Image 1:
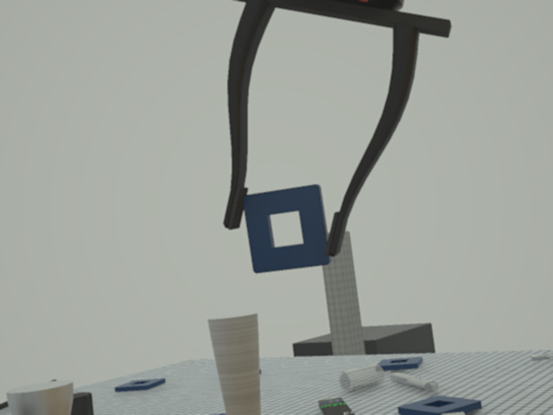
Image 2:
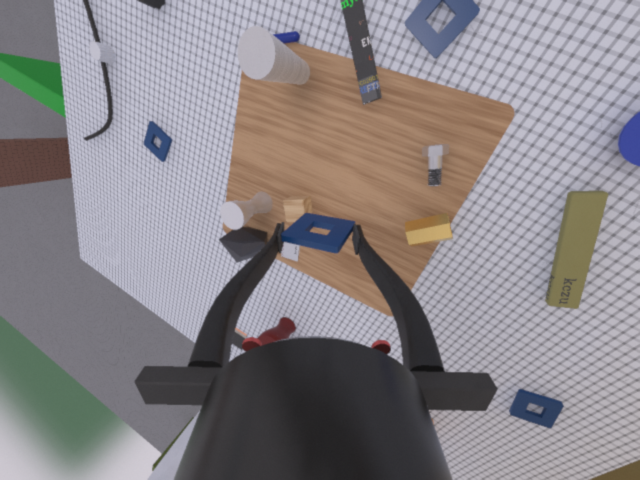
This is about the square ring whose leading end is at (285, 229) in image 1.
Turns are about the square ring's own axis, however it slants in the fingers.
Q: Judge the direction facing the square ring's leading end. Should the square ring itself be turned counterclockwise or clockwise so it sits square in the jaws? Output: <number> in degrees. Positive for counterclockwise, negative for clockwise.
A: -22
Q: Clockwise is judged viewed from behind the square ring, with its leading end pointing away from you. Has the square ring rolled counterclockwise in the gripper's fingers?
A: No
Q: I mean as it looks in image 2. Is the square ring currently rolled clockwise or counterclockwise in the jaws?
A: Clockwise
